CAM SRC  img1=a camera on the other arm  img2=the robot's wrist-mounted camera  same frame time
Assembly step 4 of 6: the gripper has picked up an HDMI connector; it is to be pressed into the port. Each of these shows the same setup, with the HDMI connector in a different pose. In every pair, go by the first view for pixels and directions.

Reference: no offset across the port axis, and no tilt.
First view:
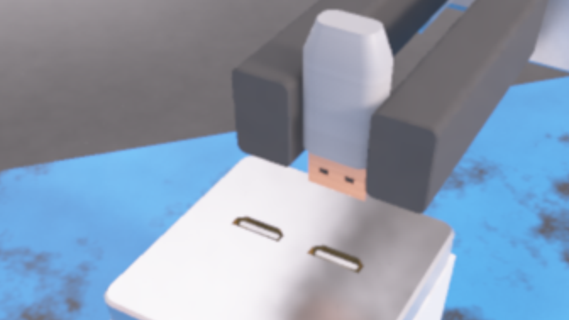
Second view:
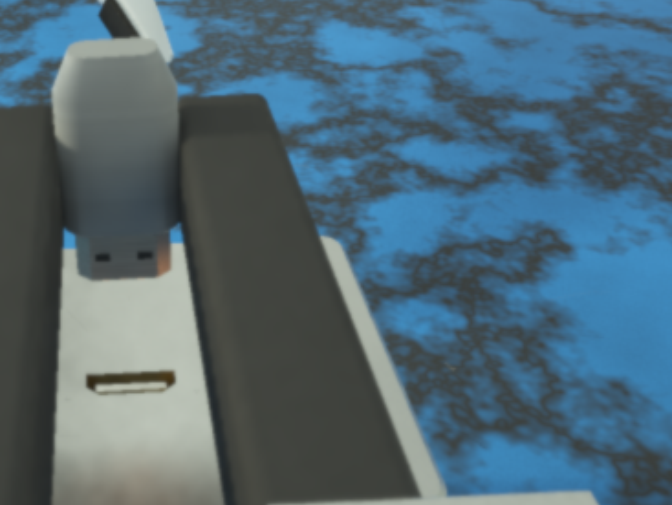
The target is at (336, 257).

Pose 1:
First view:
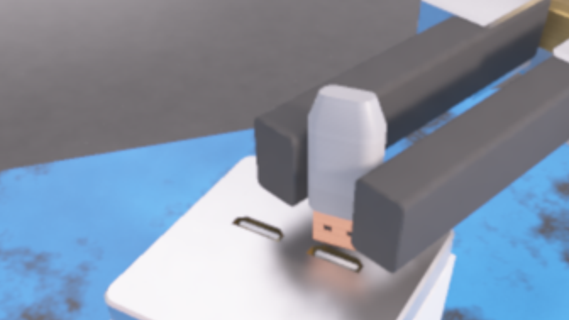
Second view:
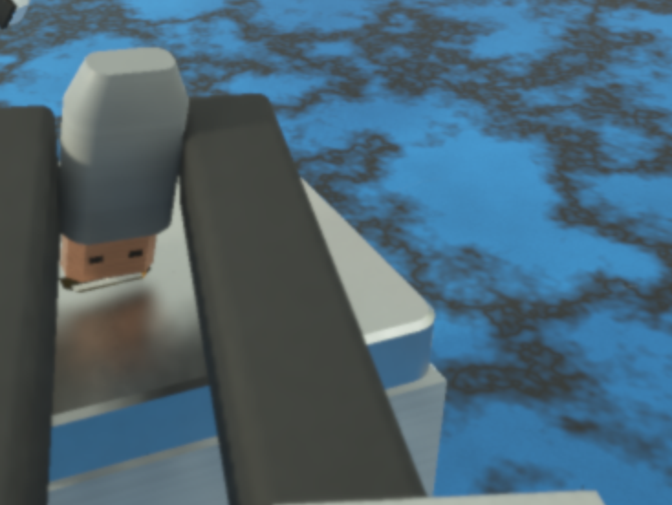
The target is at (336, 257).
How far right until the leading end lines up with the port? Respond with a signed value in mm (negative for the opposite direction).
-1.3
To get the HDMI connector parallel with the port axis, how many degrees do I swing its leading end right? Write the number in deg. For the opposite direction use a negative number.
-1
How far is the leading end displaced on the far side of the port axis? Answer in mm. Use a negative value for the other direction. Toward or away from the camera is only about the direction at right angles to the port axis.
2.1
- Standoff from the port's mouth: 3.2 mm

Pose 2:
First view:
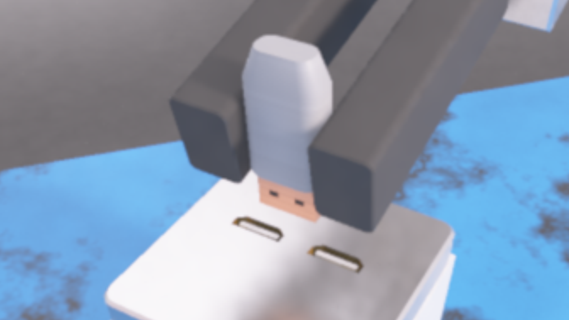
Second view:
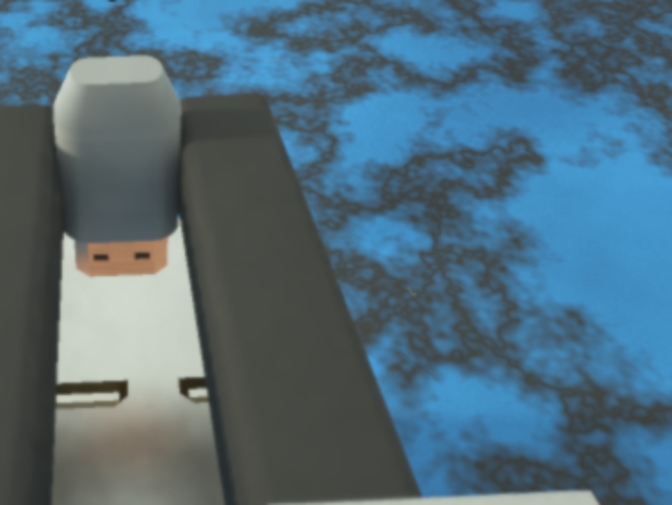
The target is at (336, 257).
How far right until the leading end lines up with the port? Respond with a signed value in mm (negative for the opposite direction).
10.5
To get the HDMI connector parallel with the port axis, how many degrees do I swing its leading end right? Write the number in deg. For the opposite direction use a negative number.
-1
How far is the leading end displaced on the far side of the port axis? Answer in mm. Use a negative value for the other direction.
-4.8
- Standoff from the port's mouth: 19.0 mm
